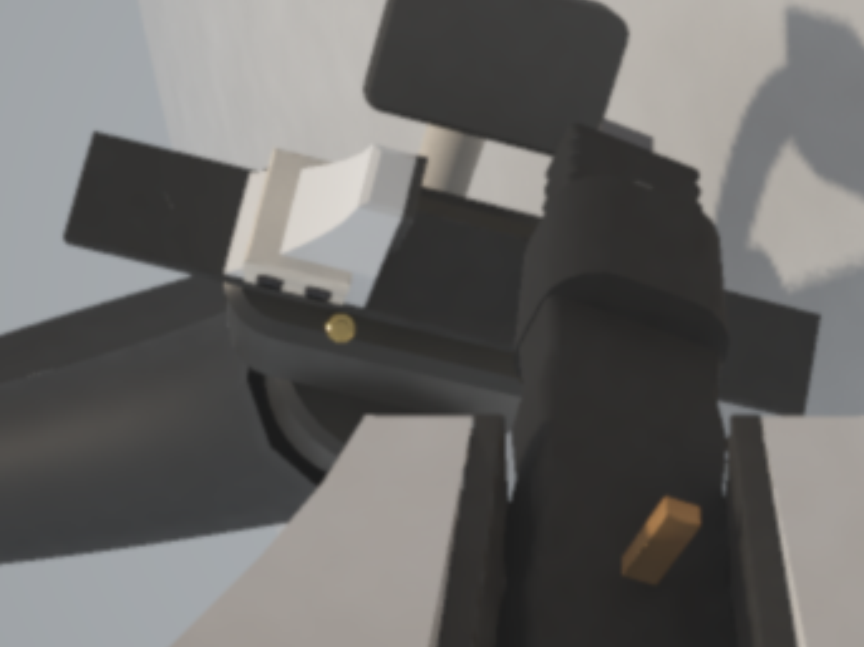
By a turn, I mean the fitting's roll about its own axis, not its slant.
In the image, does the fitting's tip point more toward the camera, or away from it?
away

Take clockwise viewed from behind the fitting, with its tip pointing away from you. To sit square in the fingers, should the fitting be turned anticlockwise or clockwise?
anticlockwise

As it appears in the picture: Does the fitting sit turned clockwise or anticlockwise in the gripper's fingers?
clockwise
